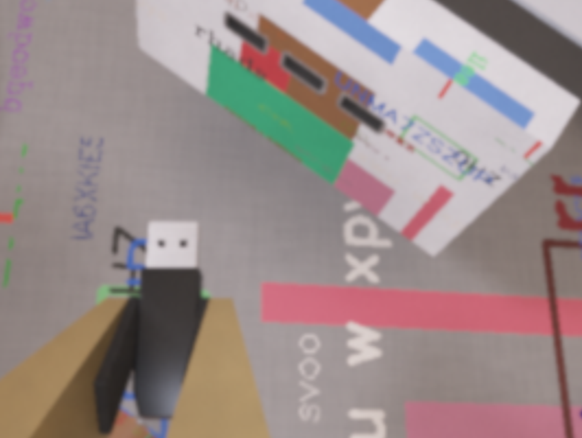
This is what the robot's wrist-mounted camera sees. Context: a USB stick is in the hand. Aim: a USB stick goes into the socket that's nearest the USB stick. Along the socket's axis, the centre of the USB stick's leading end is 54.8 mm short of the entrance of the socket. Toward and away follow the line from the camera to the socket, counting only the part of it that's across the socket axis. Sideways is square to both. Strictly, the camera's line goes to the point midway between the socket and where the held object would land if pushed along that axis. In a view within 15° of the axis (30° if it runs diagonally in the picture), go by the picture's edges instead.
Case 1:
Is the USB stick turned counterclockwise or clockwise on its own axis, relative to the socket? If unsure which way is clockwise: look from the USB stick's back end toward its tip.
counterclockwise
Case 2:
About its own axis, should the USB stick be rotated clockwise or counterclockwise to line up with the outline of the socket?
clockwise
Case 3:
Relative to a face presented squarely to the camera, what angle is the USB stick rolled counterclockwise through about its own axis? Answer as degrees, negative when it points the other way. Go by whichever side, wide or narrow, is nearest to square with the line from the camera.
9
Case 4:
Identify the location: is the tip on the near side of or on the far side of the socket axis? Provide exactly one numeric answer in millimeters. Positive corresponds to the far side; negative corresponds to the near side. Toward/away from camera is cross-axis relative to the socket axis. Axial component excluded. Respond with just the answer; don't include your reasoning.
3.1
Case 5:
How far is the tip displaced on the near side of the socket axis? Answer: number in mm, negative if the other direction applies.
-3.1
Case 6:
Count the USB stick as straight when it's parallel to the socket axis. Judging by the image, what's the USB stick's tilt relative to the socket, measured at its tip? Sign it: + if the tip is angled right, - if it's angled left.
-34°
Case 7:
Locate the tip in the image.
x=174, y=224
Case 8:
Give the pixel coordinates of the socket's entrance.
x=303, y=73
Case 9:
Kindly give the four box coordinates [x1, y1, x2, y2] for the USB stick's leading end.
[148, 221, 200, 228]
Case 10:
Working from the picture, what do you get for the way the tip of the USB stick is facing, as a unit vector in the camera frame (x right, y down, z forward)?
[0.00, -0.95, 0.32]
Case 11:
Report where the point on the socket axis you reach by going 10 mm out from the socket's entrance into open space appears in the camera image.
x=282, y=97
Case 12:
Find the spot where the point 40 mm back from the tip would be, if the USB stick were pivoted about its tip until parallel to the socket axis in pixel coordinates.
x=64, y=353
